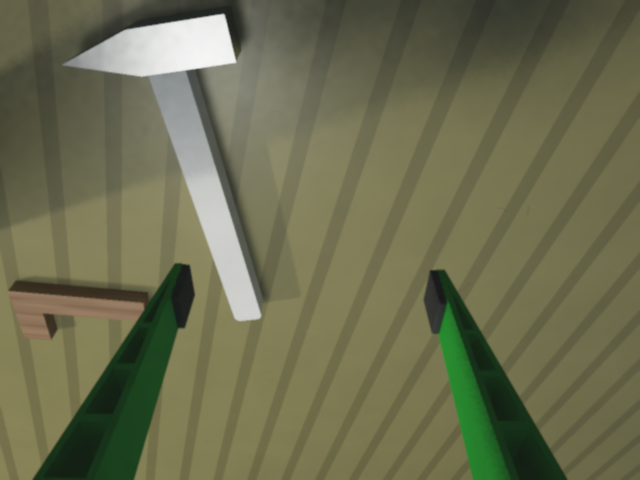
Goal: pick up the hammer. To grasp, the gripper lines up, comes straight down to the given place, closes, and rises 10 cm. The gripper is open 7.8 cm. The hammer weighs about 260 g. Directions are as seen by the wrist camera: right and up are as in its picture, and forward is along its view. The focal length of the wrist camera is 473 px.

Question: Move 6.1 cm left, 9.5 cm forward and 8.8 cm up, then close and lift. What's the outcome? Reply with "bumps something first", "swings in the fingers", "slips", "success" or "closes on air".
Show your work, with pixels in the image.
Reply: Open fingertips: (126, 100) and (272, 104)
Their height above the table: 0.6 cm
Way in: clear.
The fingers overlap it by 1.0 cm from their tips.
Width at the pads: 2.2 cm
Once gripped, the pads press on it head-on.
Weight: about 260 g
Center of mass: (174, 68), 1.9 cm horizontally from the middle of where it's gripped
The pads can hold that.
Answer: success

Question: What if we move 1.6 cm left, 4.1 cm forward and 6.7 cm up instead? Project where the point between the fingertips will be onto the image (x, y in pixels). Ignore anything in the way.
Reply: (274, 113)

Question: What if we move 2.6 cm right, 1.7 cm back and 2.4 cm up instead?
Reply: (397, 207)
